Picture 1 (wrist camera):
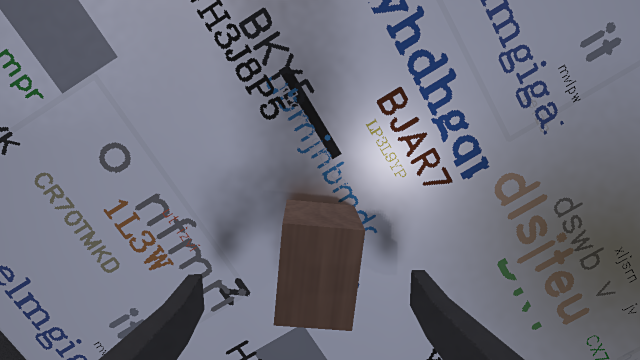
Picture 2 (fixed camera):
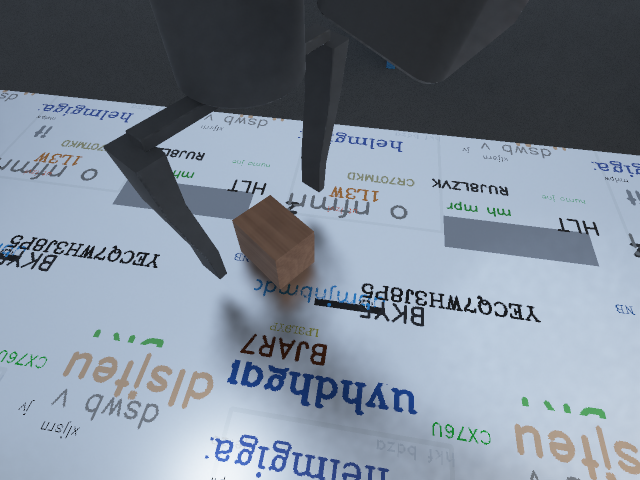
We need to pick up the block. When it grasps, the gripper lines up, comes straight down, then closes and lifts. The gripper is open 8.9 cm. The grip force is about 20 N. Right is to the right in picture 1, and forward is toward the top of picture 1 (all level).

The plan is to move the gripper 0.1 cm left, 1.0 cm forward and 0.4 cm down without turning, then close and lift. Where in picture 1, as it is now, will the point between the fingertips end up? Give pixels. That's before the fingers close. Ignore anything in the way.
(306, 264)

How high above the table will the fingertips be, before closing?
2.3 cm

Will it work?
Yes

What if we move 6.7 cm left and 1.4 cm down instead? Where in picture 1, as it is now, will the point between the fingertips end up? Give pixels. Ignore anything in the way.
(161, 277)

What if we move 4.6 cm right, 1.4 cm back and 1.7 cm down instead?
(402, 298)

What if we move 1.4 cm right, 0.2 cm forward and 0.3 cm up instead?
(341, 289)
